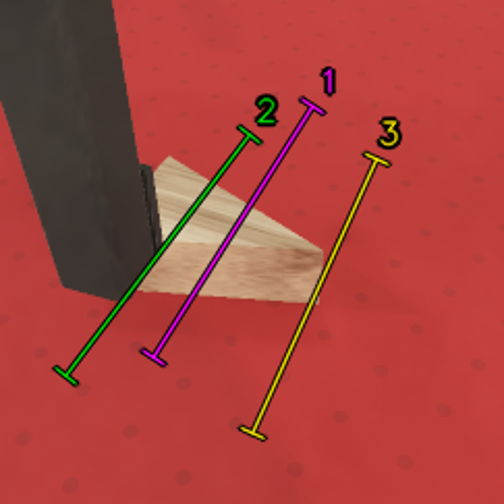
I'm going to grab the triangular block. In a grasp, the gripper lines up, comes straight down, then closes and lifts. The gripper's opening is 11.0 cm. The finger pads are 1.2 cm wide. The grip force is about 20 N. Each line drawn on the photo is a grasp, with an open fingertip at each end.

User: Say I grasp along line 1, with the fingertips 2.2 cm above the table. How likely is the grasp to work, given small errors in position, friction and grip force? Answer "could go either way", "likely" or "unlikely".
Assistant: unlikely
